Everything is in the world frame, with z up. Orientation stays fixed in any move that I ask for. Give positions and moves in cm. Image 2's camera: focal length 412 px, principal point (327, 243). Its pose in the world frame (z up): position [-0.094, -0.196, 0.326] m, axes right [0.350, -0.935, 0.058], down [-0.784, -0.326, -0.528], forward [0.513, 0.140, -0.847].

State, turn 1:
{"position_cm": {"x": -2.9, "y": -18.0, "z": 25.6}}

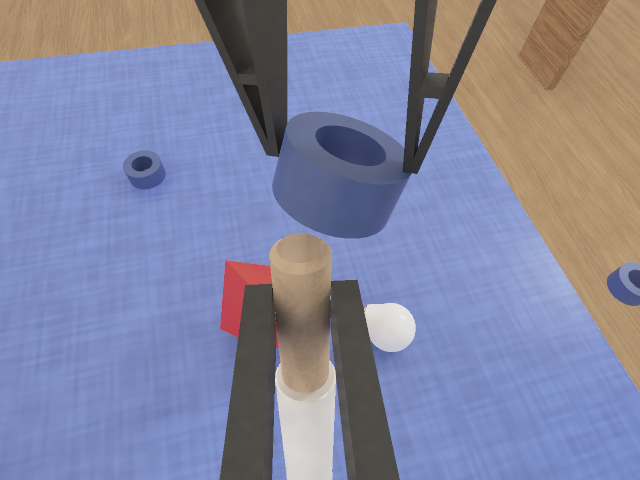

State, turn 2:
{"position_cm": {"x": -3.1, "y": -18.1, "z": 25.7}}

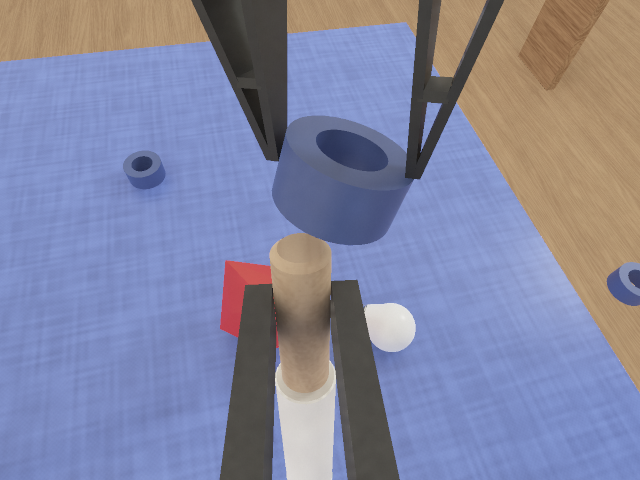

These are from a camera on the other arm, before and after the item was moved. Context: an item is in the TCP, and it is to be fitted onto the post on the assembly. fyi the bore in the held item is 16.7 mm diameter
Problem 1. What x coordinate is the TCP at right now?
-3.1
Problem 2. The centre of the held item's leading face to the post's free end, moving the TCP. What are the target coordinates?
{"x": -3.9, "y": -17.6, "z": 24.6}
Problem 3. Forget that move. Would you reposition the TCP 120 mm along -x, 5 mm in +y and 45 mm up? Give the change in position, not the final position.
{"x": -12.0, "y": 0.5, "z": 4.5}
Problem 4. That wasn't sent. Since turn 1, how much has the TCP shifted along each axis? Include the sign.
{"x": -0.2, "y": -0.1, "z": 0.1}
